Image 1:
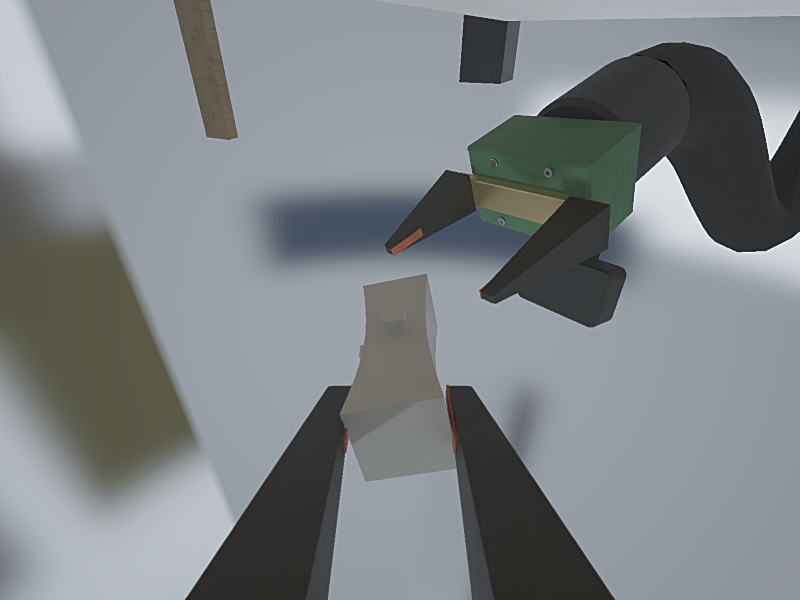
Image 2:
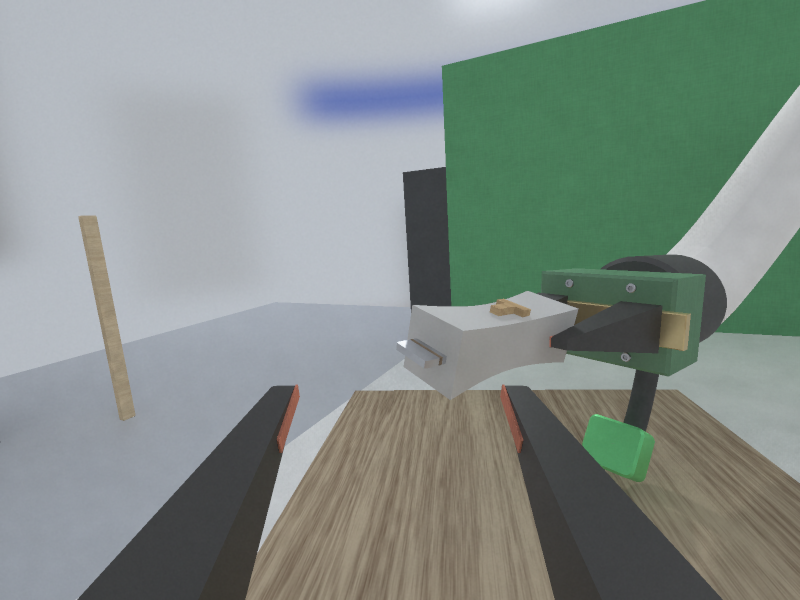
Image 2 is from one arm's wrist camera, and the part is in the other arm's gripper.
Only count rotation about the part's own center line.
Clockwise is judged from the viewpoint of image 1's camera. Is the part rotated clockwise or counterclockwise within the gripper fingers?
counterclockwise
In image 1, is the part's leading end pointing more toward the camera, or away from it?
away
